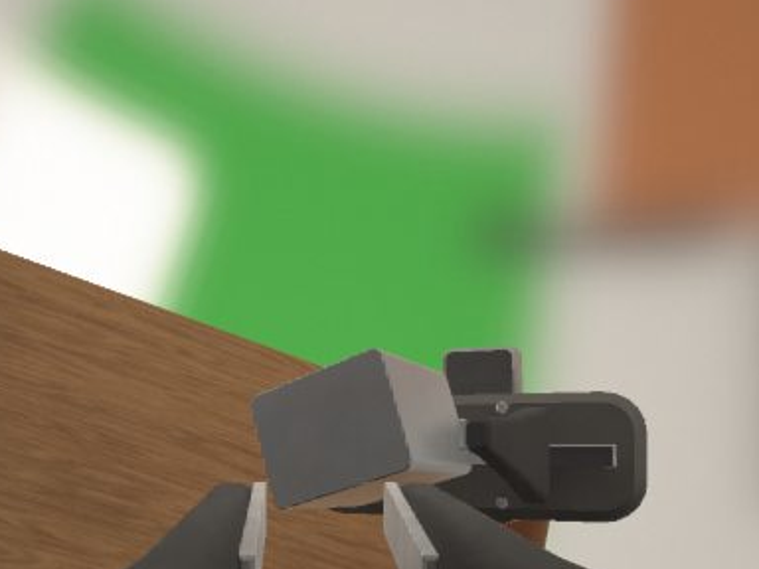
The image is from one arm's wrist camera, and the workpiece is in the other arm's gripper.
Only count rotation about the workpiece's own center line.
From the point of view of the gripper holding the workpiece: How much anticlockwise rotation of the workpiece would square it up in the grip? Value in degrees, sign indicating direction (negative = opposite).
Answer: 17.1
